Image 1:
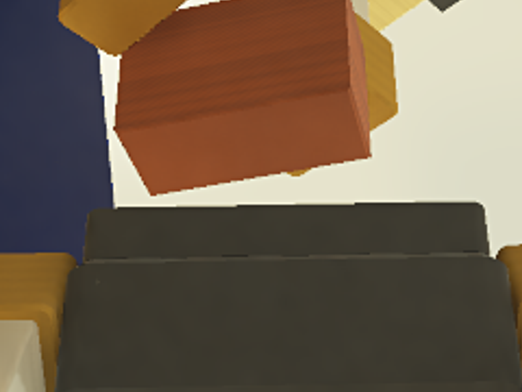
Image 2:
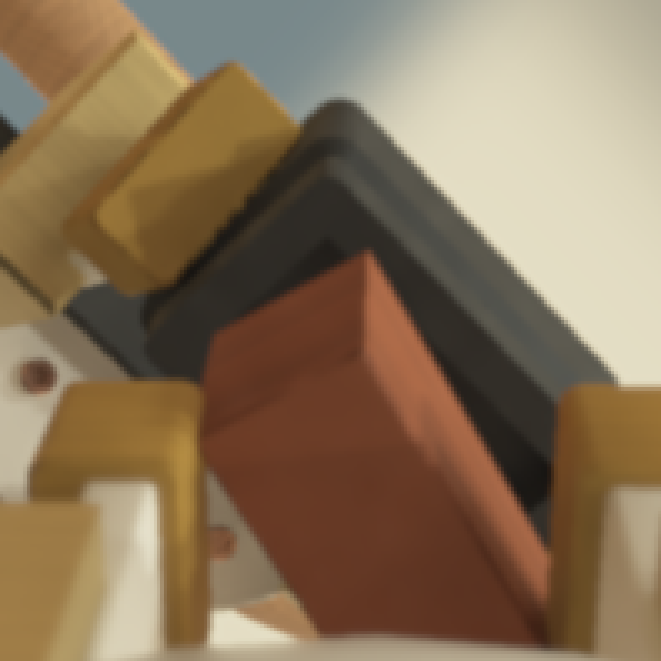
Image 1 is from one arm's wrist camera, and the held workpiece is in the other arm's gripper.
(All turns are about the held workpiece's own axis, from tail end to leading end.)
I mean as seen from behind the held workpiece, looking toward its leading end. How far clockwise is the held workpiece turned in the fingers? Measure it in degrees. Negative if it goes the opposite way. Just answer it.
-30
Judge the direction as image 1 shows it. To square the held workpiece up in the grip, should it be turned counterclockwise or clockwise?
counterclockwise
